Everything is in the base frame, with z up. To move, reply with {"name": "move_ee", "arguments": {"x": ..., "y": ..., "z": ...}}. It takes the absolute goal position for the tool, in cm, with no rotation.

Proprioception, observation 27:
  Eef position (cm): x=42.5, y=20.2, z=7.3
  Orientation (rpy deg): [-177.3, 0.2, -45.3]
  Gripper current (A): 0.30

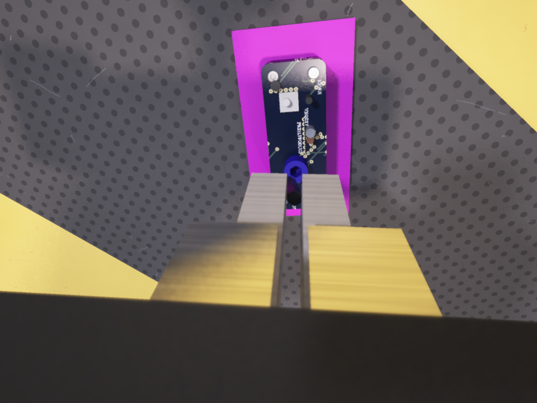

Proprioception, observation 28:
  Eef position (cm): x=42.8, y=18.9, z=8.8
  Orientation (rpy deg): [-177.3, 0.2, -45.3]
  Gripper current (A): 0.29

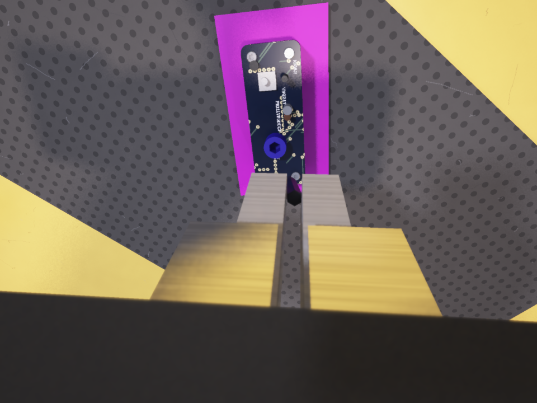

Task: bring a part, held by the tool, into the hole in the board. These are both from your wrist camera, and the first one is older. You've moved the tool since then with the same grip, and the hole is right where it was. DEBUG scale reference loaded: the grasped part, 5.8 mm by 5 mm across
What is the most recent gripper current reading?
0.29 A

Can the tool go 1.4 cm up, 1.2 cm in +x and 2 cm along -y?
{"name": "move_ee", "arguments": {"x": 44.0, "y": 16.9, "z": 10.2}}
